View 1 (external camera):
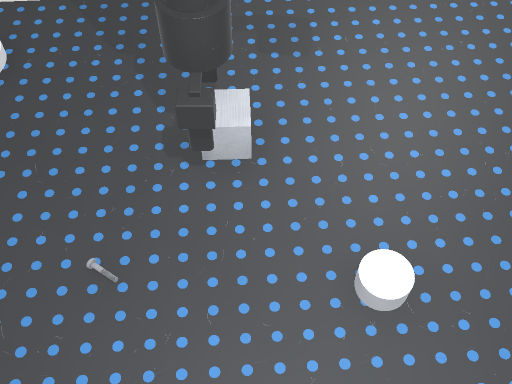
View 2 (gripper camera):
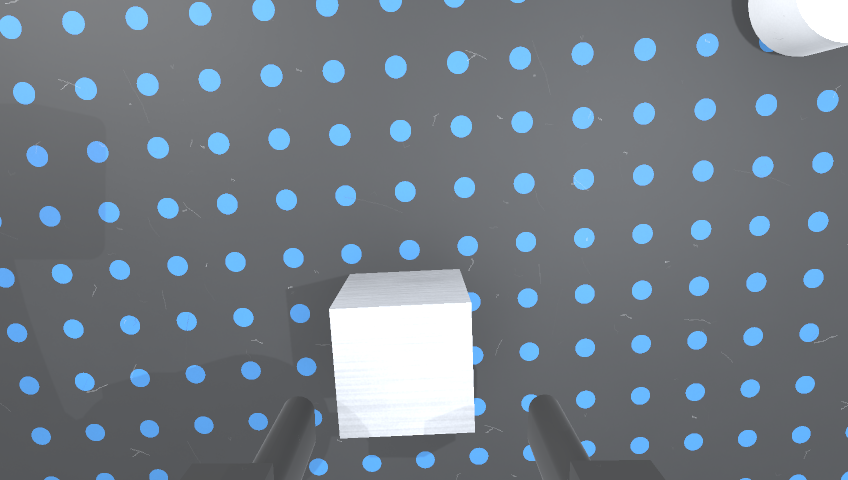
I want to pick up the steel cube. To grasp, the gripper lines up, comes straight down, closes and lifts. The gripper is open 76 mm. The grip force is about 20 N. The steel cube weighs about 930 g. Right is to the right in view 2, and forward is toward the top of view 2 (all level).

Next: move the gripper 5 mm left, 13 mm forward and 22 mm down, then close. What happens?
It's held firmly, and lifts cleanly.
